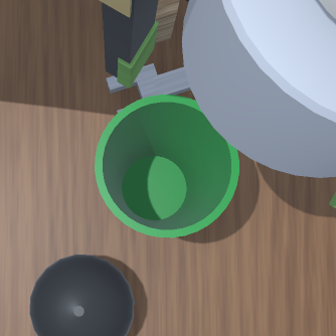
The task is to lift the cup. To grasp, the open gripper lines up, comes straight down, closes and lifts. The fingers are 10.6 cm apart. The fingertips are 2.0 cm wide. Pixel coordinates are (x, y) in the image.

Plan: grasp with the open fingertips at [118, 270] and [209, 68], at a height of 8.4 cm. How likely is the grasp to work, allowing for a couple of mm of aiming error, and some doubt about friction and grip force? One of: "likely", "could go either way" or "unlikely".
likely
